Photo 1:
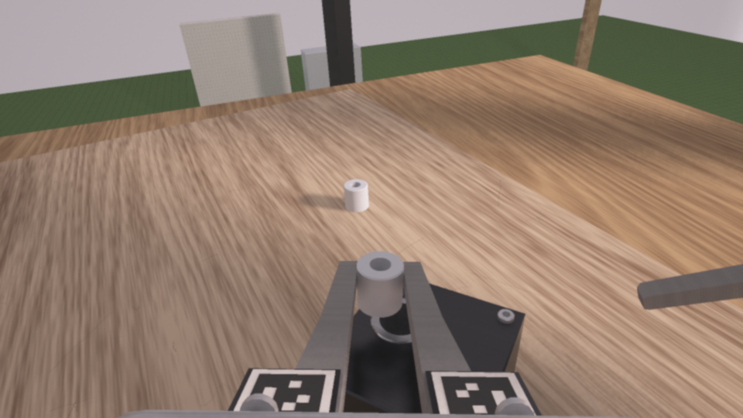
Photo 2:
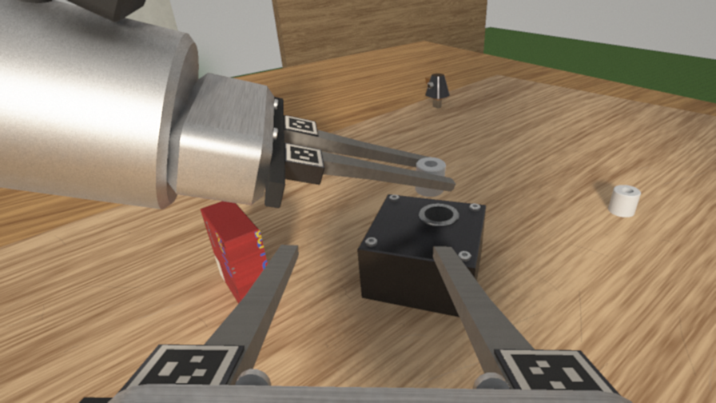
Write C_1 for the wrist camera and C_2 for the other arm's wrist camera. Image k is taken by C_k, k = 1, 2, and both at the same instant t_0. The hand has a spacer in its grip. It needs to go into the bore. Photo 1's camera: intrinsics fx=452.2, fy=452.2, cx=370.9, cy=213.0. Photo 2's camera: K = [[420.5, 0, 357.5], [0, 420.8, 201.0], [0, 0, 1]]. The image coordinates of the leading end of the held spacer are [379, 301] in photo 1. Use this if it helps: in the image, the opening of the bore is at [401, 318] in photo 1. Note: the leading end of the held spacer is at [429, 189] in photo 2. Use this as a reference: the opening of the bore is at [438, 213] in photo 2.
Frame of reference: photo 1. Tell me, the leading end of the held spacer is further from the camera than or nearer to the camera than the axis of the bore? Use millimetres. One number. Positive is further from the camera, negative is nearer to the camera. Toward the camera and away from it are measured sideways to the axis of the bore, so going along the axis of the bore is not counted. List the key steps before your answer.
Photo 1: bottom at [379, 301], bore at [401, 318]
Photo 2: bottom at [429, 189], bore at [438, 213]
Let g be the gap along the axis, d the offset away from photo 1's camera, and s the offset to the right in photo 1
s ≈ -6.9 mm
In photo 1 it looks 5.5 mm out along the axis: 0.69 g + 0.72 d + 0.02 s = 5.5
In photo 2 it looks -5.3 mm across the axis (right is positive): 0.95 d + 0.33 s = -5.3
Solving: g = 11.5 mm, d = -3.2 mm
Answer: -3.2
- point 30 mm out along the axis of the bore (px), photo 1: [399, 249]
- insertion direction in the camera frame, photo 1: [0.05, 0.84, 0.54]
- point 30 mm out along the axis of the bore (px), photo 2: [440, 162]
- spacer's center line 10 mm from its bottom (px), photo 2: [430, 172]
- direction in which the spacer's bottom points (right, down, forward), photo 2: [0.04, 0.83, 0.56]
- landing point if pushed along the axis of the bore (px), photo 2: [428, 207]
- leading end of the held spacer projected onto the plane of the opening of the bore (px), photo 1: [380, 326]

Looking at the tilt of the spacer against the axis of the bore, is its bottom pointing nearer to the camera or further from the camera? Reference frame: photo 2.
further

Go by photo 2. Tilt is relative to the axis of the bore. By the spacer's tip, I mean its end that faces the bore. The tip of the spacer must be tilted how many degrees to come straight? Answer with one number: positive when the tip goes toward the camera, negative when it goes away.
+2°
